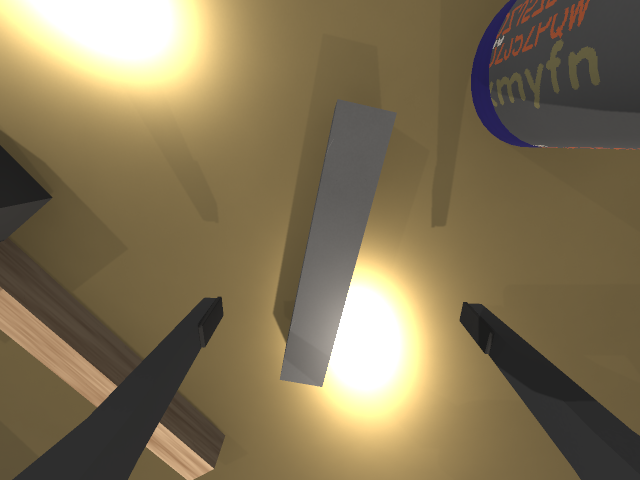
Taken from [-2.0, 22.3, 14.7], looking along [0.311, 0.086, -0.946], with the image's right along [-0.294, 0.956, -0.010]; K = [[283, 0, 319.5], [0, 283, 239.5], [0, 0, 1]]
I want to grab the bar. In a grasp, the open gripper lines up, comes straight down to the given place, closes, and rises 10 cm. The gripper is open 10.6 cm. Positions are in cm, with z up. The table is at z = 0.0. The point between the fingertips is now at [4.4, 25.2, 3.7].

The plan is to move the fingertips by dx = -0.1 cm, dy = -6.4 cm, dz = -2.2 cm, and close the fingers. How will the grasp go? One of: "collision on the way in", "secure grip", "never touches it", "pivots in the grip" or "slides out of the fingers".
collision on the way in

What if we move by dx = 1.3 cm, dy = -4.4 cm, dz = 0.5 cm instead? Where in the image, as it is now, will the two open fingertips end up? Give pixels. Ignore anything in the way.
[113, 310] and [360, 316]

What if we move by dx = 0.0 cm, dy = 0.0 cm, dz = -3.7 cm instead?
[244, 270] and [431, 274]
